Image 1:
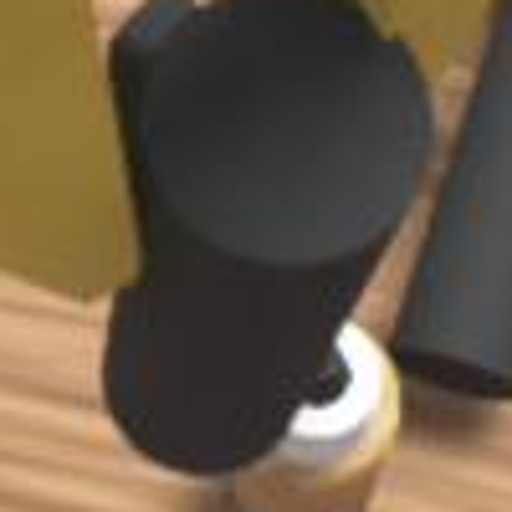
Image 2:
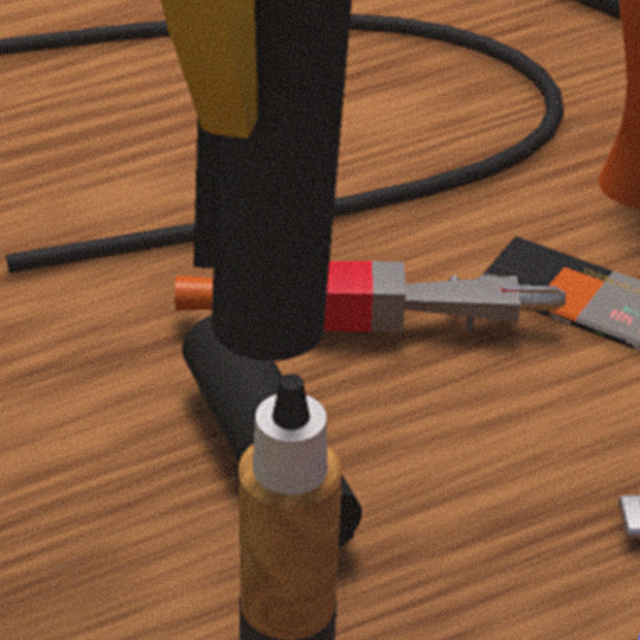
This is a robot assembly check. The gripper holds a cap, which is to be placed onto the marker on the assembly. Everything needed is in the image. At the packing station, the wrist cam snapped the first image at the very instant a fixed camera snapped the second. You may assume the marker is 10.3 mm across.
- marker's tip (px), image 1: (322, 357)
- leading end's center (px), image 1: (202, 377)
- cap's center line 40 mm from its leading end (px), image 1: (272, 168)
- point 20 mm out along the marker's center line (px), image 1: (336, 287)
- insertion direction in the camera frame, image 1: [0.03, 0.11, 0.99]
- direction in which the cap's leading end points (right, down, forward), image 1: [-0.06, 0.15, 0.99]
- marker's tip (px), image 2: (291, 381)
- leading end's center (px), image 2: (267, 328)
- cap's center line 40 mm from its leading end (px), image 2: (286, 20)
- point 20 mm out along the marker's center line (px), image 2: (293, 261)
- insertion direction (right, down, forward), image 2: [0.06, 0.76, 0.65]
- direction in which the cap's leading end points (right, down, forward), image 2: [0.00, 0.81, 0.59]
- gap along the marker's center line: 17.5 mm
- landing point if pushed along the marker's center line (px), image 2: (266, 433)
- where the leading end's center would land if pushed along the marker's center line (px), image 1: (204, 428)
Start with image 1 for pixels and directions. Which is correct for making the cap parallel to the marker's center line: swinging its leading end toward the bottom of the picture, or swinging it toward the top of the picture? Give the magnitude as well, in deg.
up, 2°
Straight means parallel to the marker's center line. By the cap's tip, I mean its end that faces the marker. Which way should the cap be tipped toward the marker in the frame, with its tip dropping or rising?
rising
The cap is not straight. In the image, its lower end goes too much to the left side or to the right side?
left
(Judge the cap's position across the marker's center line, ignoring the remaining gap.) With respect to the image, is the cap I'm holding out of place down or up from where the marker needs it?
down
